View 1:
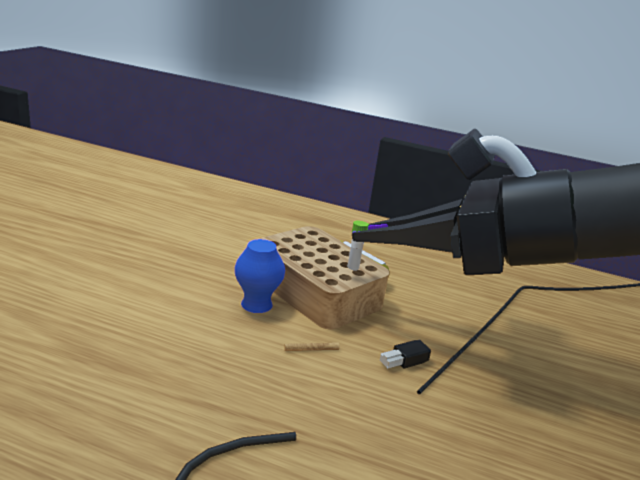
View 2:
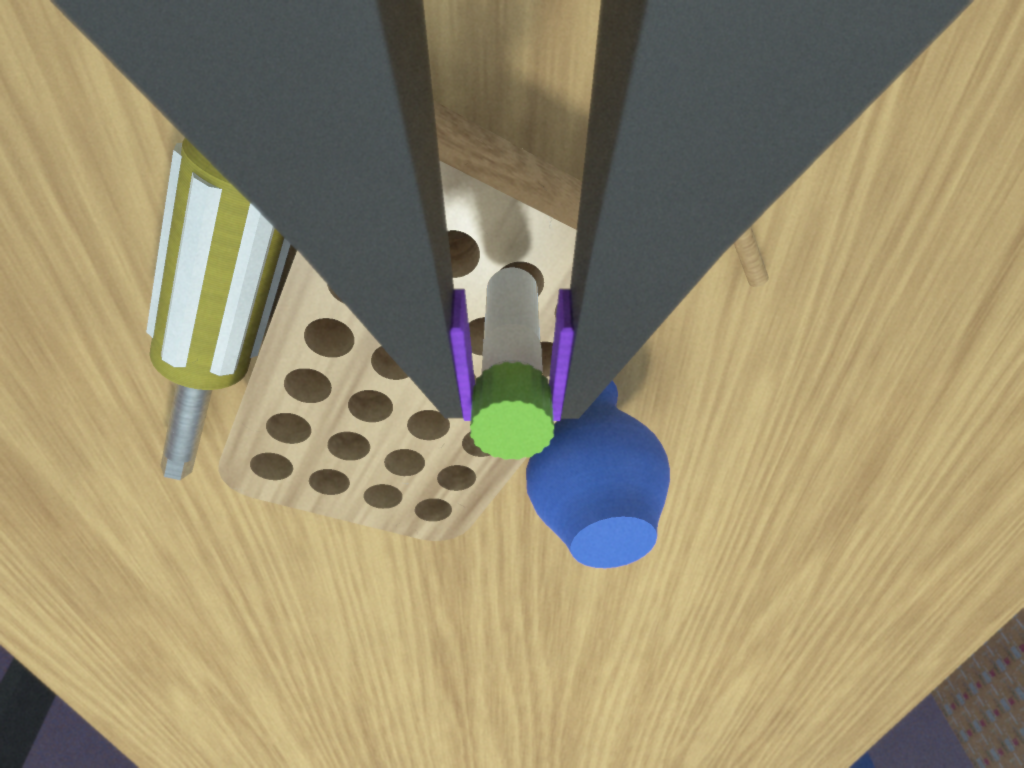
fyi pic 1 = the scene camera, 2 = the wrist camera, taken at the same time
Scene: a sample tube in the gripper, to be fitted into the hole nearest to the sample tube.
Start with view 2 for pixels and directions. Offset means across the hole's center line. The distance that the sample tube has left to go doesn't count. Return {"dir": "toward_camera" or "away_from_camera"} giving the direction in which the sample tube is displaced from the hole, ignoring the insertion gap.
{"dir": "toward_camera"}

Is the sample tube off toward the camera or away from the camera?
toward the camera

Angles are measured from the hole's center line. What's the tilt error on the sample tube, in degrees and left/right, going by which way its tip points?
5° right

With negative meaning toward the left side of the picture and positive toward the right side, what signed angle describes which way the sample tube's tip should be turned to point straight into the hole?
-5°
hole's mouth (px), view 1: (345, 277)
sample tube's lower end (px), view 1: (353, 268)
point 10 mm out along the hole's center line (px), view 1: (346, 267)
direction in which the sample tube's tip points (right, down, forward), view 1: [-0.14, 0.92, 0.35]
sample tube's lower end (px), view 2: (512, 287)
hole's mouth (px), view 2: (518, 284)
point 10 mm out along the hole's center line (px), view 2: (523, 307)
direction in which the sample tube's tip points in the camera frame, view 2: [0.00, -0.66, 0.75]
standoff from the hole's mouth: 10.0 mm
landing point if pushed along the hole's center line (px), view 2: (508, 264)
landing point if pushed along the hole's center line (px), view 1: (351, 277)
